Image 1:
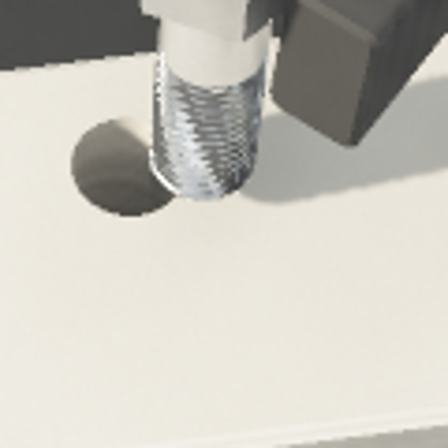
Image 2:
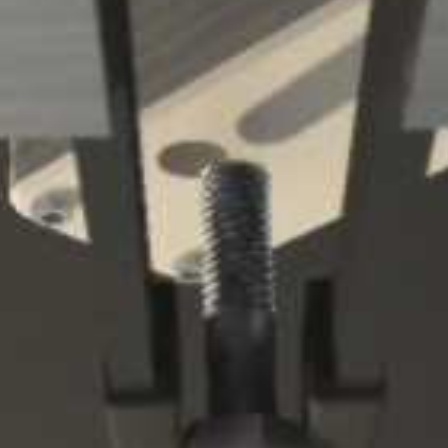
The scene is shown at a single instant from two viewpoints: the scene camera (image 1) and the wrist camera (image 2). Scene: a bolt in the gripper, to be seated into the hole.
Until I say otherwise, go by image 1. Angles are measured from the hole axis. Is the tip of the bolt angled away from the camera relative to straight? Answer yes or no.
yes
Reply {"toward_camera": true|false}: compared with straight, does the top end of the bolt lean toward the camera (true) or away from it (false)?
{"toward_camera": true}
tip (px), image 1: (203, 155)
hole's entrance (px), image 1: (127, 167)
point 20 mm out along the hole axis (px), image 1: (154, 13)
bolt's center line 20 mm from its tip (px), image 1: (215, 23)
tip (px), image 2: (235, 172)
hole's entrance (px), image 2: (193, 159)
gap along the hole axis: 3 mm
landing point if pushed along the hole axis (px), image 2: (234, 148)
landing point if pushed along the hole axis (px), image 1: (198, 178)
